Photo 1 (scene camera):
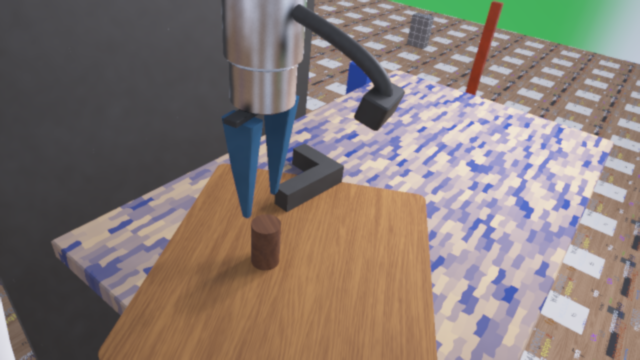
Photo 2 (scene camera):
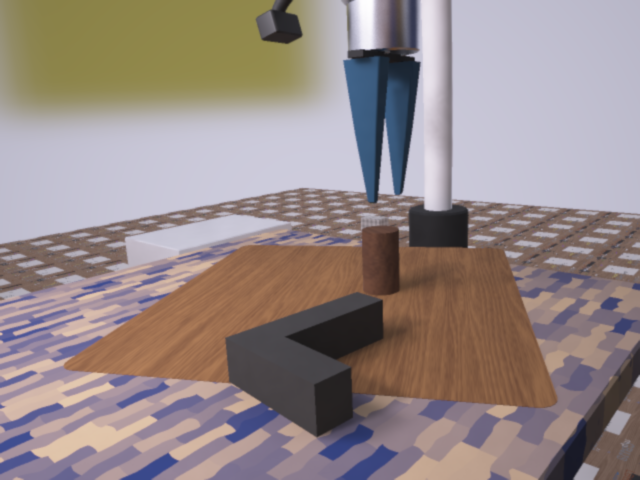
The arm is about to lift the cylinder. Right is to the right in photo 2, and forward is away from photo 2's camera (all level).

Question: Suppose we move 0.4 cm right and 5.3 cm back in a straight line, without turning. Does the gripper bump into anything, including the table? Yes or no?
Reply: No
